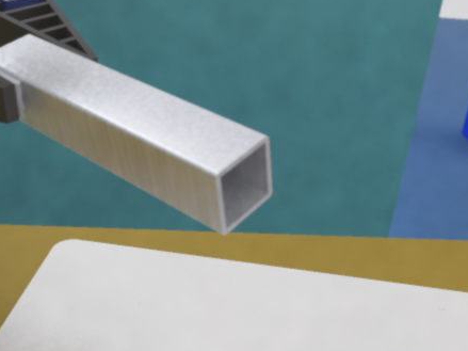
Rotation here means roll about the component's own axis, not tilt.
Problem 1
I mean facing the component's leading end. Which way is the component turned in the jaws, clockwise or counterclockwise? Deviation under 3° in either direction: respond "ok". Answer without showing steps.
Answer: Counterclockwise
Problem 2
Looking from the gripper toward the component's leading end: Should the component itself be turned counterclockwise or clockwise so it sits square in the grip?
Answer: Counterclockwise
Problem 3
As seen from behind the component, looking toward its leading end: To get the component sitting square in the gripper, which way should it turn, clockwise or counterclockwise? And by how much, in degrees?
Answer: 10° counterclockwise
